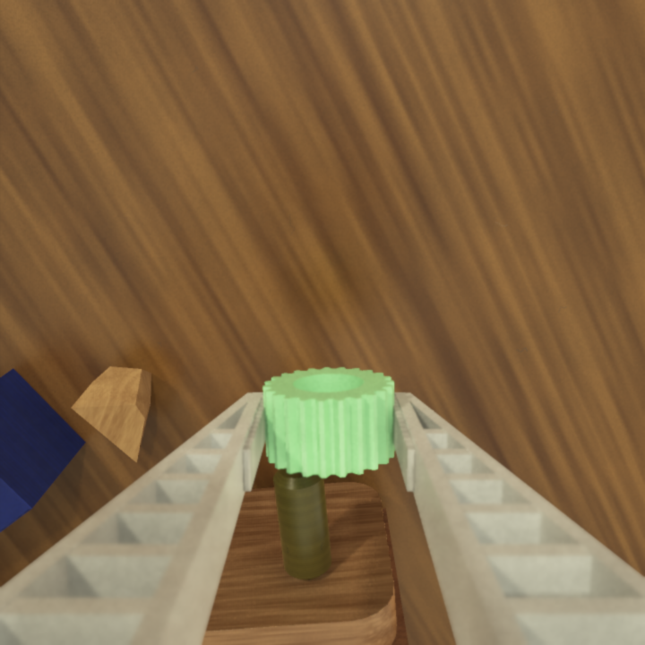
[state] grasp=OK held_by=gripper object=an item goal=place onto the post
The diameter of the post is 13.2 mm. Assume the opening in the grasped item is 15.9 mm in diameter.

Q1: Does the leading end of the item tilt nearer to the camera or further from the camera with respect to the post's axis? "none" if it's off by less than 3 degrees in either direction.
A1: Nearer
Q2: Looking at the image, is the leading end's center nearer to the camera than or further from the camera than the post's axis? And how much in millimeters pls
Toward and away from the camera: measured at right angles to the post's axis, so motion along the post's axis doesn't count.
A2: 17.7 mm nearer
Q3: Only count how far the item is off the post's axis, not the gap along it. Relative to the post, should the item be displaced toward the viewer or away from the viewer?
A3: Away from the viewer
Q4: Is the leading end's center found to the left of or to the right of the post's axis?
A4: Right
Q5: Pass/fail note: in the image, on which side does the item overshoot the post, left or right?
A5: Right
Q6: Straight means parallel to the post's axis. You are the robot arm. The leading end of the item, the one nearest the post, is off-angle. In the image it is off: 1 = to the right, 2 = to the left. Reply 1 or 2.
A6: 2
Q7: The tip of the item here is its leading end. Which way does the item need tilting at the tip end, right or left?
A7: Right
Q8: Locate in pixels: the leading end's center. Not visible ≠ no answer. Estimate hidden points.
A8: (330, 451)
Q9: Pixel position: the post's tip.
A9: (297, 468)
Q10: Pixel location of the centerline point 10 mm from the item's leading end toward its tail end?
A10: (329, 408)
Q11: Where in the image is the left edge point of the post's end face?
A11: (280, 470)
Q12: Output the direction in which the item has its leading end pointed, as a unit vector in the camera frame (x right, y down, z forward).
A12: [0.03, 0.99, 0.15]
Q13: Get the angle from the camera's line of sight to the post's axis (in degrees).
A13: 60
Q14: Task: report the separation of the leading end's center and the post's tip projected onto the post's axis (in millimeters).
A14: 13.5
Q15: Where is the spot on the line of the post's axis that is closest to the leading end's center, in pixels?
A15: (292, 421)
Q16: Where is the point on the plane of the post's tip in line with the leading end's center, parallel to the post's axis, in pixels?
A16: (335, 503)
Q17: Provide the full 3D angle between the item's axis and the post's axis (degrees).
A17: 8
